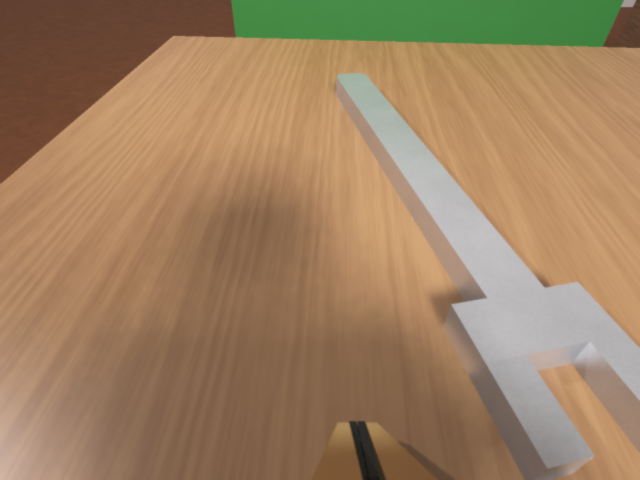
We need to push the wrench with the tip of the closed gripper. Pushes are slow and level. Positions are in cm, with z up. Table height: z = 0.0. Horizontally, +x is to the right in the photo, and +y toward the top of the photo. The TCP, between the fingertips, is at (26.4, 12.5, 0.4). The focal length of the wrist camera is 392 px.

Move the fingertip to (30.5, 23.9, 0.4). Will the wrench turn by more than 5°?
No

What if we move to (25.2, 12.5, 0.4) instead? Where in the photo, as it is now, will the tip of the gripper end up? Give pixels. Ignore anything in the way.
(309, 434)

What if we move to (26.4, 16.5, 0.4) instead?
(347, 304)

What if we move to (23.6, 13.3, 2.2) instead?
(241, 366)
